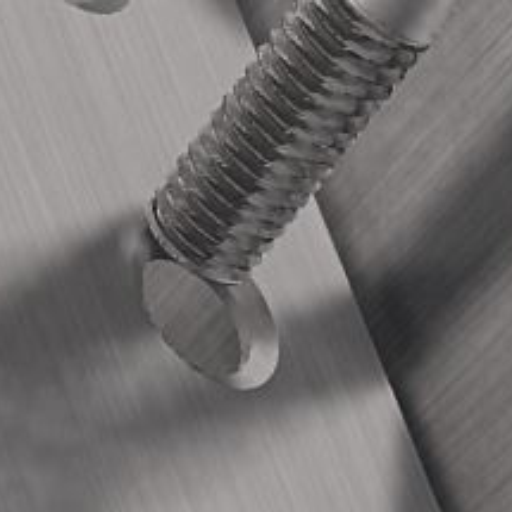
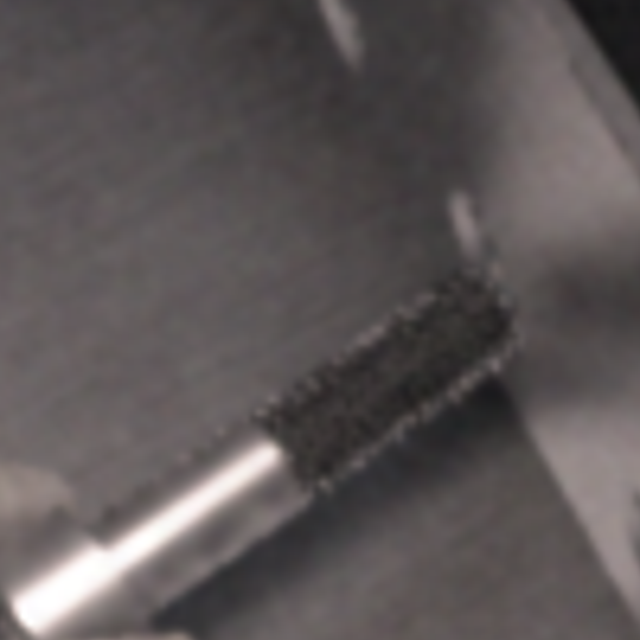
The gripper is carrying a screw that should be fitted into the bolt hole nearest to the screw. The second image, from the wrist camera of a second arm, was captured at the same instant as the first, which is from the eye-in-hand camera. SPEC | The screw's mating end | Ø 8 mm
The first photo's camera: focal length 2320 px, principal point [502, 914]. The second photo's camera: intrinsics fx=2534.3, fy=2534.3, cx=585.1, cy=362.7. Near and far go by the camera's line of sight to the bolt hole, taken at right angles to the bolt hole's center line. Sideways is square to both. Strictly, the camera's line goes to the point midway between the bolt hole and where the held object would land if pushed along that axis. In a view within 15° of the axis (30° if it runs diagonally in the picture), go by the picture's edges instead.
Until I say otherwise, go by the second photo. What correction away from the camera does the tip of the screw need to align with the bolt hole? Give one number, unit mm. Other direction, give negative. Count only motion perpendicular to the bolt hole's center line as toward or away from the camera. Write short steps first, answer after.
The second photo: tip at [495, 307], bolt hole at [484, 263]
The first photo: tip at [195, 243], bolt hole at [207, 305]
Let g be the gap along the axis, d the offset away from the second photo's camera, and s the offset downward in the second photo
s ≈ 3.3 mm
In the second photo it looks 0.5 mm out along the axis: 0.98 g + 0.19 d = 0.5
In the first photo it looks -3.4 mm across the axis (down is positive): 0.88 d - 0.48 s = -3.4
Solving: g = 0.9 mm, d = -2.1 mm
Answer: 2.1

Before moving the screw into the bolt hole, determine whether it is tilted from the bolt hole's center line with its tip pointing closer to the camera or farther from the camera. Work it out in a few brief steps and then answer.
If it were straight, the screw would be seen about 79° from end-on
It's seen about 73° from end-on
Its tail end leans 79 - 73 = 6° closer to the camera, so its tip points farther from the camera
Answer: Farther

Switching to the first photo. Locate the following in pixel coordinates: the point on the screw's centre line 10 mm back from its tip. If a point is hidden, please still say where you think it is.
[283, 126]

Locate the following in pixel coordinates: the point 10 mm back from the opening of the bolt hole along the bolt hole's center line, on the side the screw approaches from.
[310, 221]

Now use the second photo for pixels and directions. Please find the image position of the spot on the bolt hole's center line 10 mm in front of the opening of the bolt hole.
[361, 314]

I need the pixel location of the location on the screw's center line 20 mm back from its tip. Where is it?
[274, 460]

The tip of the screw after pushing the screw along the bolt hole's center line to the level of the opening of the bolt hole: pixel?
[507, 302]

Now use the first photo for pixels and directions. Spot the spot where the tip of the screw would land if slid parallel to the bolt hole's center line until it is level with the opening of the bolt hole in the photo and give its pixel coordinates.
[186, 251]

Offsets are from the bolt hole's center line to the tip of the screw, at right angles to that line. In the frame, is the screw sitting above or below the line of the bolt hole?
Above

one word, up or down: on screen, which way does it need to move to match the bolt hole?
down
